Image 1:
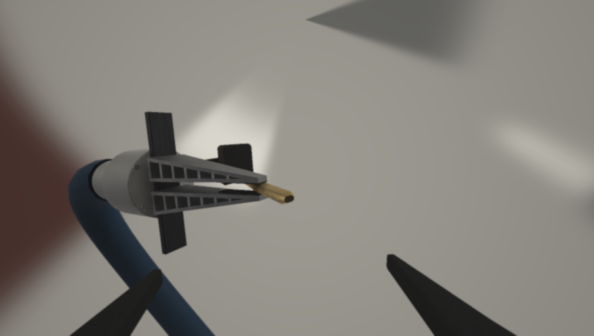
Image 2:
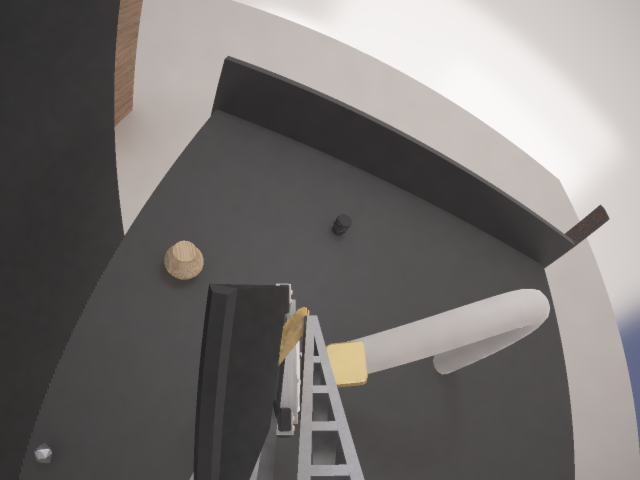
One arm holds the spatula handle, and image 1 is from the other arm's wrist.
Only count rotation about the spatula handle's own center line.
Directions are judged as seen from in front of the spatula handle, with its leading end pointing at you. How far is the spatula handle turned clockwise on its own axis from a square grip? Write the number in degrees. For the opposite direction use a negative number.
-8
